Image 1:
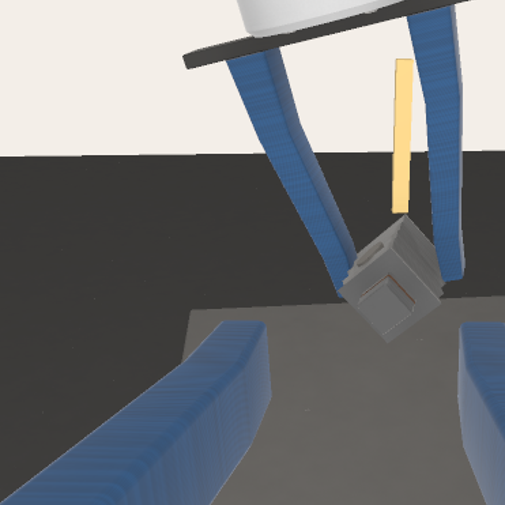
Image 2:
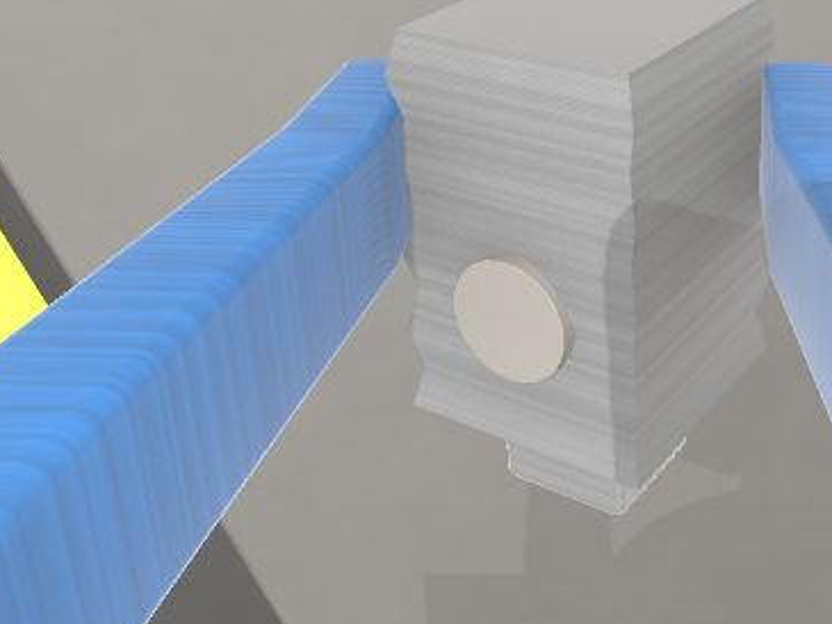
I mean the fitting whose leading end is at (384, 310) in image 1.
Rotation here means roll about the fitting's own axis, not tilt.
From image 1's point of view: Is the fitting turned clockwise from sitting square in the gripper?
No

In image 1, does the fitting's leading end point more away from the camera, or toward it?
Toward
